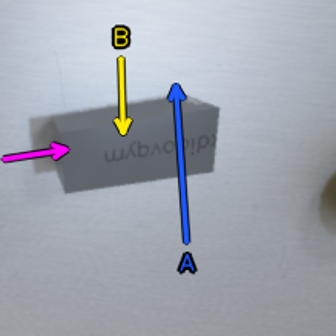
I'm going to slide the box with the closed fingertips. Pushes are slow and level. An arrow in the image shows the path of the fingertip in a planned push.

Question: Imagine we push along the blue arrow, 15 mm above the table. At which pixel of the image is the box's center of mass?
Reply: (127, 142)

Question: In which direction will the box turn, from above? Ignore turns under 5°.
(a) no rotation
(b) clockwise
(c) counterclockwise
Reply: c
